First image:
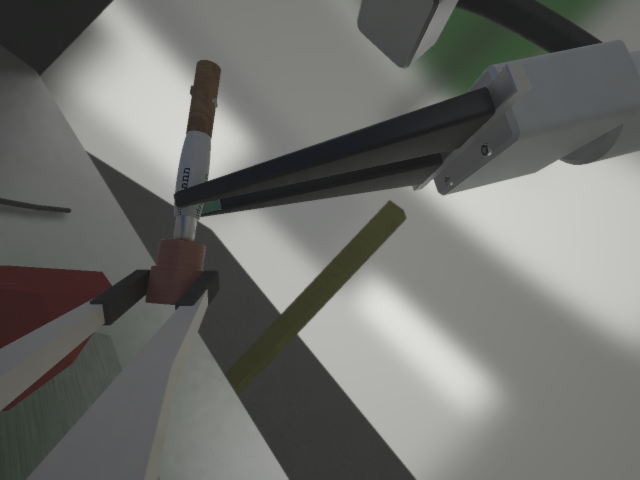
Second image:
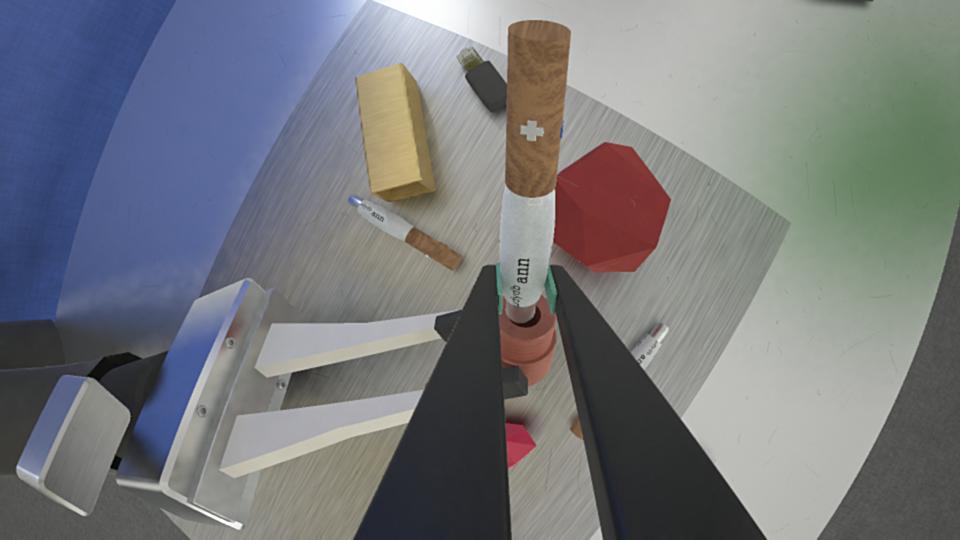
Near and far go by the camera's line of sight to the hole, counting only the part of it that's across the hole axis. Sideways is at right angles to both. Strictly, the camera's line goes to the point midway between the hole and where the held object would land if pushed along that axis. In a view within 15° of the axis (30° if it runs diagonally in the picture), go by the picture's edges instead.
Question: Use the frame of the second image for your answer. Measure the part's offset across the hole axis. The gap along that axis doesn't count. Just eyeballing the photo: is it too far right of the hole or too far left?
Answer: It's too far left.

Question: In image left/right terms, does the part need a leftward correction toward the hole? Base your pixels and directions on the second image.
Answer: No

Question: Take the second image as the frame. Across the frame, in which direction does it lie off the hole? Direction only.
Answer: left
